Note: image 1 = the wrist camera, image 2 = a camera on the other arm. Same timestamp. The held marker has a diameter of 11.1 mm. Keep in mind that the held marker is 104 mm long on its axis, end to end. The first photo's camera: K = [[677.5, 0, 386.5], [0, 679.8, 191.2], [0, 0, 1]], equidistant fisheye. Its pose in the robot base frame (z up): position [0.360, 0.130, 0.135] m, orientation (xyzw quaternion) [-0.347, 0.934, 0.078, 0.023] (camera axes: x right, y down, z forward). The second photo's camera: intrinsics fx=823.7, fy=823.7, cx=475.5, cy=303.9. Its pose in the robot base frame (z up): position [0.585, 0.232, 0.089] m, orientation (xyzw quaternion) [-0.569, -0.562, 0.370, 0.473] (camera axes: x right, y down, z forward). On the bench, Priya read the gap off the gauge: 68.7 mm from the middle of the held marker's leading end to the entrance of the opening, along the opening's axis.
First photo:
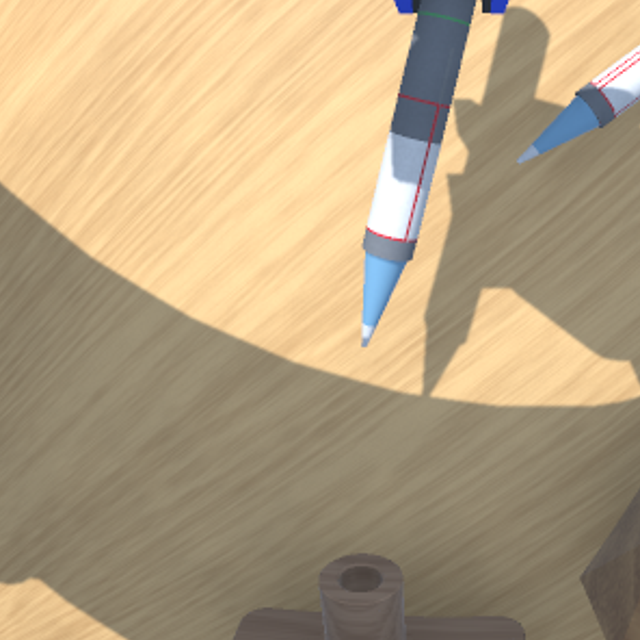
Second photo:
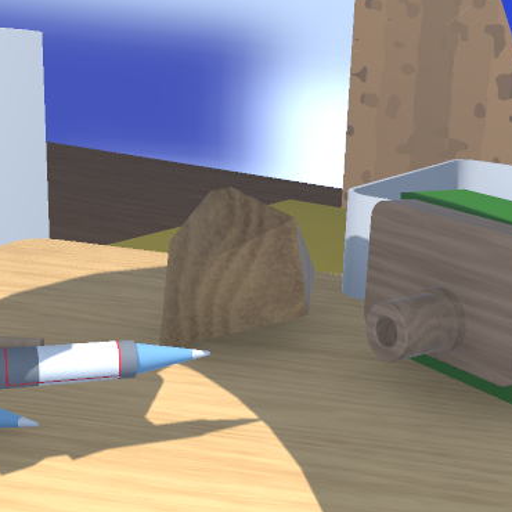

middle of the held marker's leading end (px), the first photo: (364, 346)
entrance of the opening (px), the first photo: (360, 577)
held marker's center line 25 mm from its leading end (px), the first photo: (390, 239)
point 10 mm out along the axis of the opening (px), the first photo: (358, 548)
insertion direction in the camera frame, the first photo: [0.04, 0.99, 0.13]
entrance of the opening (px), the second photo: (385, 332)
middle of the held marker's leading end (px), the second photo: (209, 353)
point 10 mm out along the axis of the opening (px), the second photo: (364, 336)
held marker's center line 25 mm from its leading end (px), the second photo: (122, 359)
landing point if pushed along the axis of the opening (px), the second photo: (376, 319)
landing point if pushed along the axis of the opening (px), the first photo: (378, 586)
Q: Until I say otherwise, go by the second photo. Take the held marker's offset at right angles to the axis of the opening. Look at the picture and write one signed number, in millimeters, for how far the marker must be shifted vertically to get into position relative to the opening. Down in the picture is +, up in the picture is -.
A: +5.4 mm
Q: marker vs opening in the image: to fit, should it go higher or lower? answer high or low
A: low
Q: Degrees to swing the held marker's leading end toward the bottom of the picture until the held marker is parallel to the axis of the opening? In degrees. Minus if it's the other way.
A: -7.4
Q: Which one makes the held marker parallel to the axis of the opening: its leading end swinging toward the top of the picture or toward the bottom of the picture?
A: up
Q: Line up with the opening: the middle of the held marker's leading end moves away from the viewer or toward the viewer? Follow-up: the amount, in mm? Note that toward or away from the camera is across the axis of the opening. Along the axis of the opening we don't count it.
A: toward, 3.1 mm
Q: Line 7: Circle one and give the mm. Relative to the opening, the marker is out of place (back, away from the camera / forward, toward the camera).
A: Back, away from the camera, 3.1 mm
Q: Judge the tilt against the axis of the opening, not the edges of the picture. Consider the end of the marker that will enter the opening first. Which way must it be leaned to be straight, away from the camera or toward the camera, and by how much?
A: Away from the camera, 14.1°
